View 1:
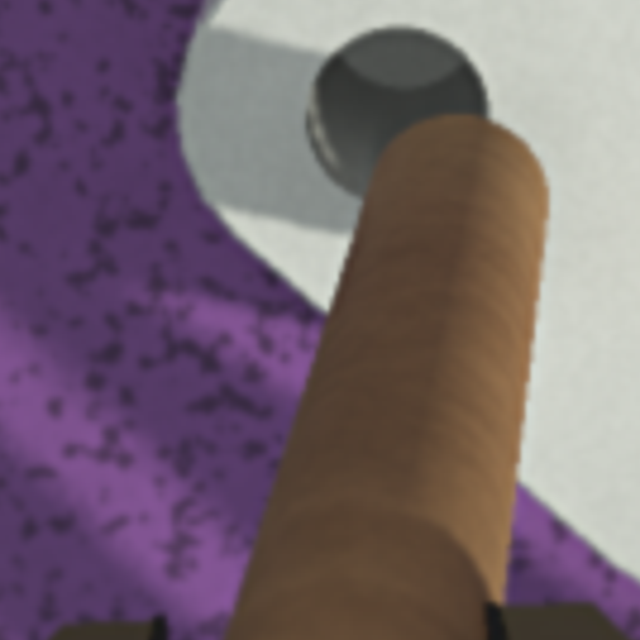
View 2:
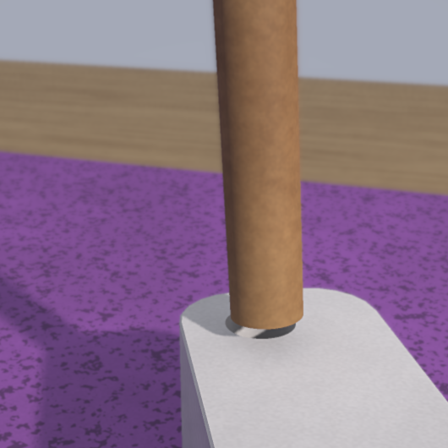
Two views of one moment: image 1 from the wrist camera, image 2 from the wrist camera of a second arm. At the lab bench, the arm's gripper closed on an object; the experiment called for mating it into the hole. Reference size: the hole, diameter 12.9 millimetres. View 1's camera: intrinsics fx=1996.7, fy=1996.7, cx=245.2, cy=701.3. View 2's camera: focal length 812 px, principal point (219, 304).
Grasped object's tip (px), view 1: (457, 203)
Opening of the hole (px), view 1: (397, 118)
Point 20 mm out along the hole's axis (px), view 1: (389, 230)
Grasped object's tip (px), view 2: (266, 314)
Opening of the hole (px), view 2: (260, 322)
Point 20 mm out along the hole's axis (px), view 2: (262, 218)
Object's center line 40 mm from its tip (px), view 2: (257, 75)
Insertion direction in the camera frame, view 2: [0.00, 0.91, 0.42]
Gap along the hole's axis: 4.6 mm
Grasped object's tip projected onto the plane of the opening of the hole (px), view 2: (266, 338)
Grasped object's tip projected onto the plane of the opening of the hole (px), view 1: (457, 179)
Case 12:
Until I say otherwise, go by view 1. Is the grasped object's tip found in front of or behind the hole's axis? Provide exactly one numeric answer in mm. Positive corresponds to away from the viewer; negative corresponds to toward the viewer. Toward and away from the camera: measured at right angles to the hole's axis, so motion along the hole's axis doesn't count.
4.3
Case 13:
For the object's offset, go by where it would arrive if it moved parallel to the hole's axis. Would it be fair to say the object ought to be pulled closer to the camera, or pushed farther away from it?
pulled
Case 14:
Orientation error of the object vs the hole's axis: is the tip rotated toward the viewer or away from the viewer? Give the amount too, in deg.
0 degrees
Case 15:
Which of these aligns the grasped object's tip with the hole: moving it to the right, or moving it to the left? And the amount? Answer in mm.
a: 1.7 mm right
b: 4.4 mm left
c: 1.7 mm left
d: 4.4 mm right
b
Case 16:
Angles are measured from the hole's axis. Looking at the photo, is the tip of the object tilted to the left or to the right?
To the right.
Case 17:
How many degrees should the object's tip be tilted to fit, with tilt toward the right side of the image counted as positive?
-5°
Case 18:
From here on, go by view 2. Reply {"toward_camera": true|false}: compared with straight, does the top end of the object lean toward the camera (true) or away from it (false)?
{"toward_camera": false}
